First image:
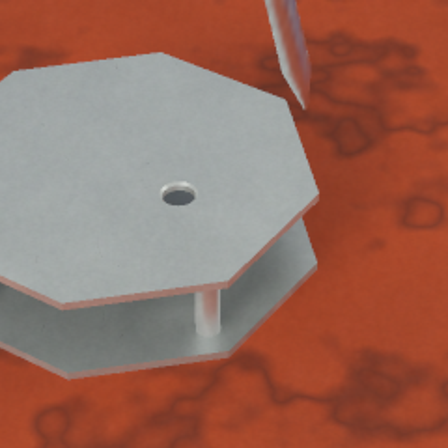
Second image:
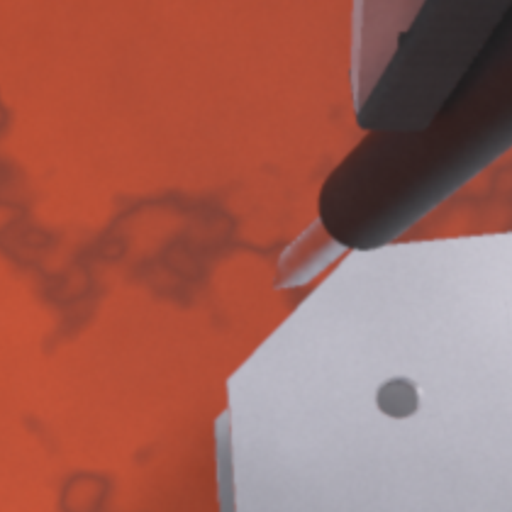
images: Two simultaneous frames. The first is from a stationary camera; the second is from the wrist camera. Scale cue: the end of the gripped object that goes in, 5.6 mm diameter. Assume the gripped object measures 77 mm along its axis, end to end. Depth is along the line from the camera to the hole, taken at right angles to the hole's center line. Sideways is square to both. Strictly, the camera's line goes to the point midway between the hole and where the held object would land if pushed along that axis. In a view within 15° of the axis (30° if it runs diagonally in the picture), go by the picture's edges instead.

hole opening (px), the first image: [178, 193]
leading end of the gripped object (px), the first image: [305, 108]
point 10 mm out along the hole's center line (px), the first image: [177, 153]
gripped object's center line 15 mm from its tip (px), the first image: [289, 37]
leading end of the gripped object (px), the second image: [274, 286]
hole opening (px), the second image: [399, 397]
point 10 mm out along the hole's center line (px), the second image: [419, 371]
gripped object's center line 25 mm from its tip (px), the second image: [353, 214]
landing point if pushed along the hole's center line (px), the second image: [249, 359]
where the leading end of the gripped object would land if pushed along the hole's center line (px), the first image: [304, 206]
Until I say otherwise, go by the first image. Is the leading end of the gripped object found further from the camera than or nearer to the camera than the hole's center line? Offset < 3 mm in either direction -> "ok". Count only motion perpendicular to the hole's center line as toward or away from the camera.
nearer
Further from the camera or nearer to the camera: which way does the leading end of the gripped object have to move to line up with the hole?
further
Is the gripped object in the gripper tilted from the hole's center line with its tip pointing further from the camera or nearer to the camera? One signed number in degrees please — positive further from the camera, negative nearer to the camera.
-10
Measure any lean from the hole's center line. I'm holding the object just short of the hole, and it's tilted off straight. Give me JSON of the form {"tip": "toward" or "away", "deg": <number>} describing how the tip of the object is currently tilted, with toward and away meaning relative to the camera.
{"tip": "toward", "deg": 10}
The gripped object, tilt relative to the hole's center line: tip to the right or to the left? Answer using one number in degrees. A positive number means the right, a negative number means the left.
13
